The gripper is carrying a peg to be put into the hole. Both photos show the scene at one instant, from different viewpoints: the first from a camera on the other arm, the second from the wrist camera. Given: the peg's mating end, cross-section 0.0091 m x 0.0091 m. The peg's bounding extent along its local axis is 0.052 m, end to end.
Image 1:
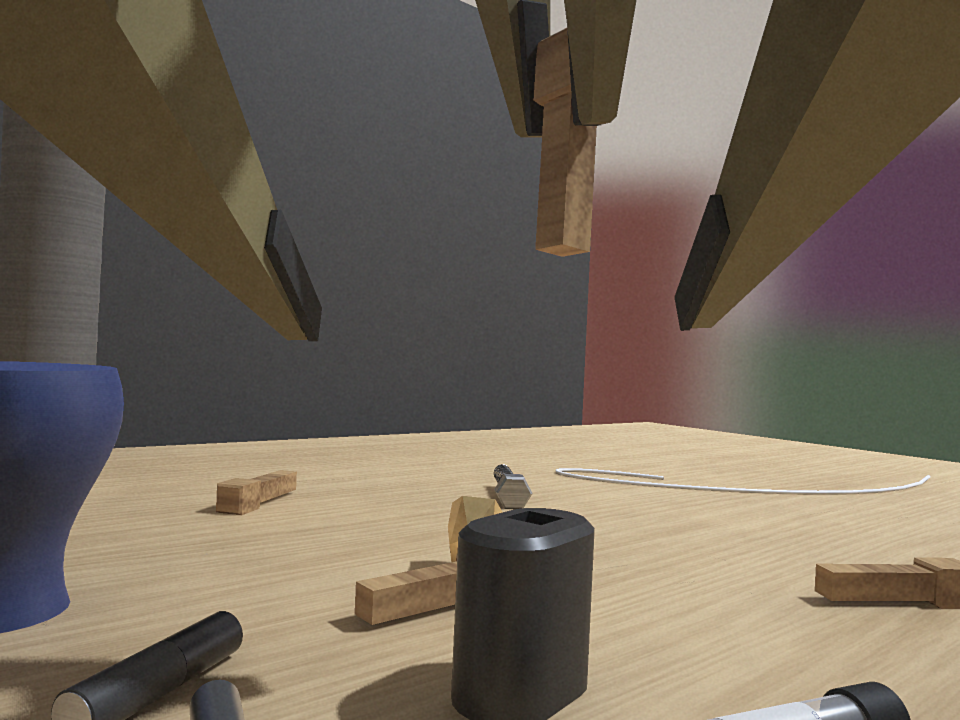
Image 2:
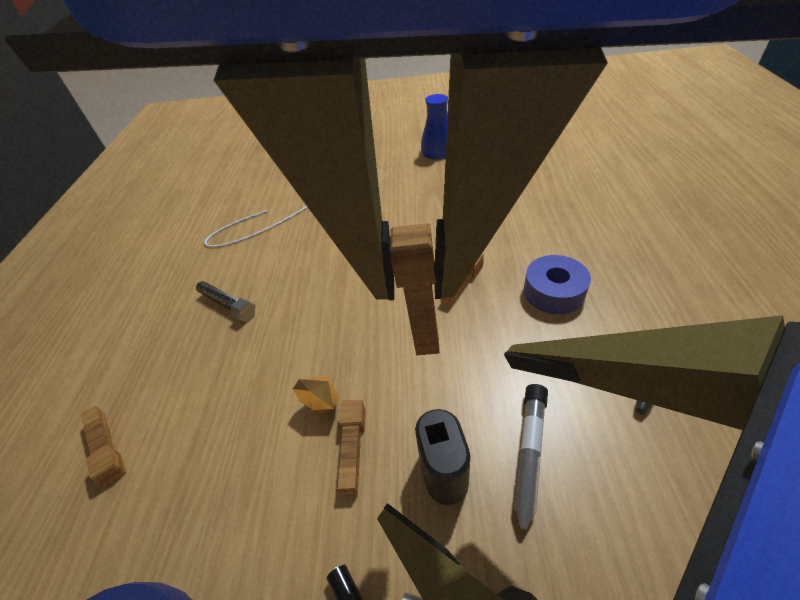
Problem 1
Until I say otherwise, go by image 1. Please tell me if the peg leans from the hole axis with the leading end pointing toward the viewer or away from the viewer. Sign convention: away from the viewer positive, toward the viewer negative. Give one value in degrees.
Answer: -5
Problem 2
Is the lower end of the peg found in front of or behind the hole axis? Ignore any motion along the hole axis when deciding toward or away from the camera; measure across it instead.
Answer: Behind
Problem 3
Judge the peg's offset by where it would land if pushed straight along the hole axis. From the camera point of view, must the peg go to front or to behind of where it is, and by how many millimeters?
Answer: To front, 5.4 mm
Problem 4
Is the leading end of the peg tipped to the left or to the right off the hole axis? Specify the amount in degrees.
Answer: Left, 1°
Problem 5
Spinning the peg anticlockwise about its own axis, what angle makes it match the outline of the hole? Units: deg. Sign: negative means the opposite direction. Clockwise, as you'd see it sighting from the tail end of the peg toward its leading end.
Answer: 13
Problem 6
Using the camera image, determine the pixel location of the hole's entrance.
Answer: (534, 517)
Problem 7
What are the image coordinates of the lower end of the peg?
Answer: (562, 250)
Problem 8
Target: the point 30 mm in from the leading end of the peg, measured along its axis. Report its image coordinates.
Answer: (569, 127)
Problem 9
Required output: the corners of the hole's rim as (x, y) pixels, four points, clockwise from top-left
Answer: (504, 517), (528, 510), (564, 518), (541, 525)
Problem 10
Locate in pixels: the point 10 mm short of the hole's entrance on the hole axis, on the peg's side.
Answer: (536, 474)
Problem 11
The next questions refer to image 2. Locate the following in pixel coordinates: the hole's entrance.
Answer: (436, 433)
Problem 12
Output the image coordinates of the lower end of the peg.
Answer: (427, 345)
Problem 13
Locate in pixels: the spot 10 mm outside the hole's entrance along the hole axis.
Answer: (436, 423)
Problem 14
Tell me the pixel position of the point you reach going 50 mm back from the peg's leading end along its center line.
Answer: (410, 240)
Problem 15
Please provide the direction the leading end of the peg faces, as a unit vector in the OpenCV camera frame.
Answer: [0.14, 0.71, 0.69]
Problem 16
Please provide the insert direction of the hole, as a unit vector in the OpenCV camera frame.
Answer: [0.09, 0.66, 0.74]
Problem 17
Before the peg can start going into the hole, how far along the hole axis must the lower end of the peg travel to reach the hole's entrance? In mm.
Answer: 62.5 mm
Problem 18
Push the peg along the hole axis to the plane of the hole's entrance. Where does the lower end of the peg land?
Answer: (433, 421)
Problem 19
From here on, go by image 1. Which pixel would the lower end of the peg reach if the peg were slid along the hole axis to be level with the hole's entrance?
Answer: (550, 513)
